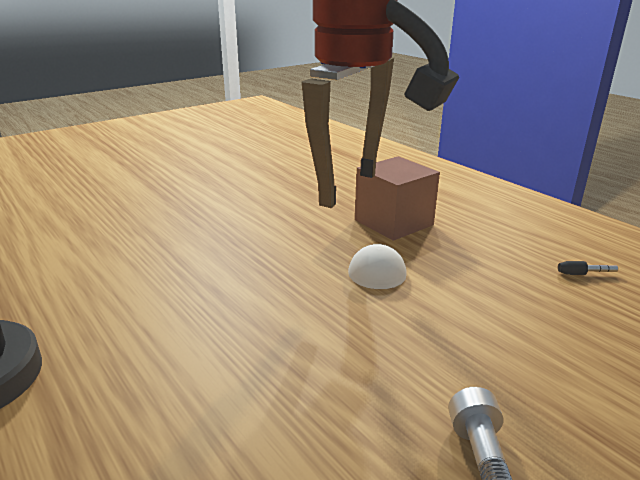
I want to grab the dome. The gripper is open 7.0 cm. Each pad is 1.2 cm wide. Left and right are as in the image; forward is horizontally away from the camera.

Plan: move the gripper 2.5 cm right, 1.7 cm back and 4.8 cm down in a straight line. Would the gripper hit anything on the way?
No
